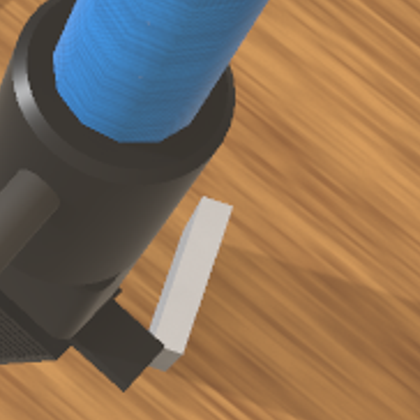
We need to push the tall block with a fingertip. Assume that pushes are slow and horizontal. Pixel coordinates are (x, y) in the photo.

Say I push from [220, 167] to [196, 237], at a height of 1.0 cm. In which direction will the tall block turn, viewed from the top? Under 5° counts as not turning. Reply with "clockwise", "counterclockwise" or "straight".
straight
